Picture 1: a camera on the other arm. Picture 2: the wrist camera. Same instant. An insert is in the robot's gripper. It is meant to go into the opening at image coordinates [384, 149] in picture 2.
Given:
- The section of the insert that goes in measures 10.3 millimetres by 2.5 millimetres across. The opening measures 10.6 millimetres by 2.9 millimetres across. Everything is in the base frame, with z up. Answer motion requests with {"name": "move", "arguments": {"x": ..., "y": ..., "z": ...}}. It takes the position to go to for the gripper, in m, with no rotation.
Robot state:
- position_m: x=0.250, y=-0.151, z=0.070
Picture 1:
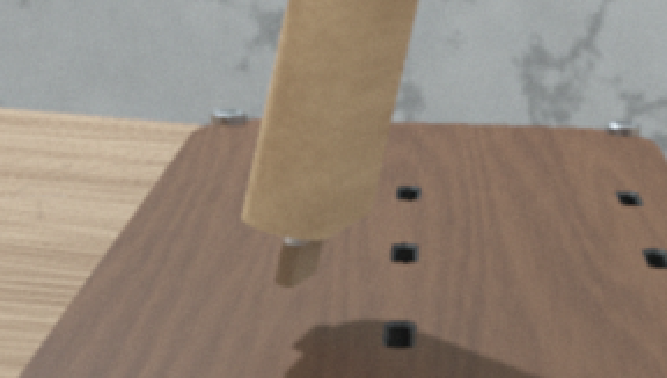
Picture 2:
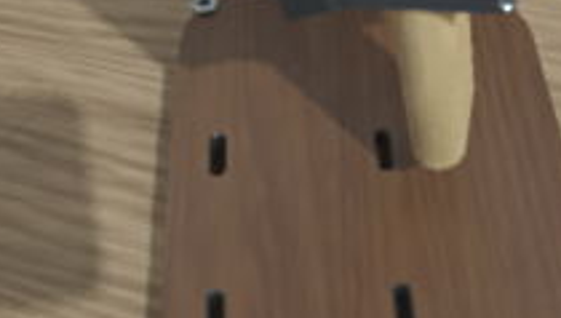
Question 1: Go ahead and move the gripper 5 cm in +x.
{"name": "move", "arguments": {"x": 0.300, "y": -0.151, "z": 0.070}}
